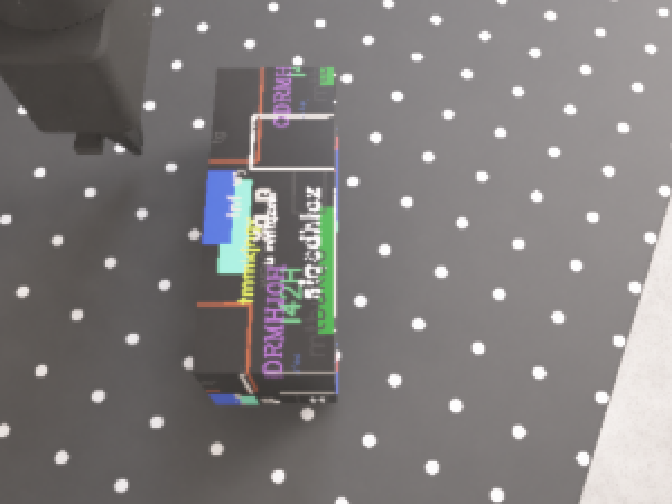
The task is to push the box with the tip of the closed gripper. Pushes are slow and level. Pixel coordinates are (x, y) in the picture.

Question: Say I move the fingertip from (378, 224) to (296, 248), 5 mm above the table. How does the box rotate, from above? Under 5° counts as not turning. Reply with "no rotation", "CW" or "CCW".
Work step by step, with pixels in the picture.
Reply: In the picture, it goes mostly left.
The center of mass is at (276, 233). Projected to the push's height, it's at (280, 253).
The push's line passes through the center of mass.
Pushing left, through the center of mass, slides it with almost no turn.
Answer: no rotation
